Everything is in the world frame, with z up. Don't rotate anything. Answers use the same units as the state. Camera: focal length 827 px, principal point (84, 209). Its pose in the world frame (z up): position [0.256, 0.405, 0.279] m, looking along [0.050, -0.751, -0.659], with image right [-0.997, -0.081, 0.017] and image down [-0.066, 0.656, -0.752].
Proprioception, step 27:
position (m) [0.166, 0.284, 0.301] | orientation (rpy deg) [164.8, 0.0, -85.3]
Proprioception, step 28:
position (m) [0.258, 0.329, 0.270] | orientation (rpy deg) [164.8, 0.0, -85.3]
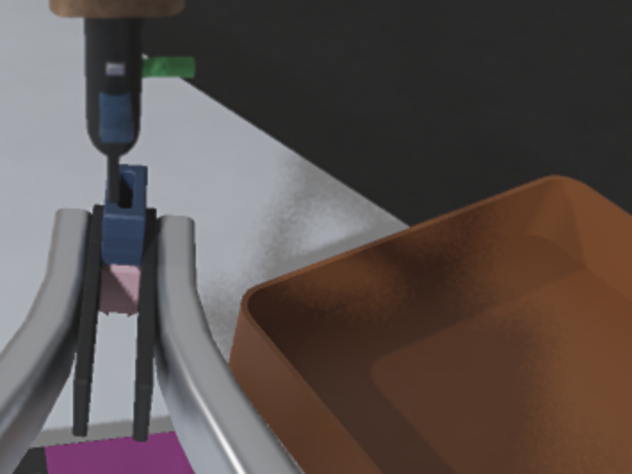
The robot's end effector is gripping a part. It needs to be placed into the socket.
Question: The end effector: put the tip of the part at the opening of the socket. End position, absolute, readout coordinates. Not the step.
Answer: [0.256, 0.308, 0.252]
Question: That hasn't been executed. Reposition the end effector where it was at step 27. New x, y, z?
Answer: [0.166, 0.284, 0.301]
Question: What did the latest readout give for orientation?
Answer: [164.8, 0.0, -85.3]
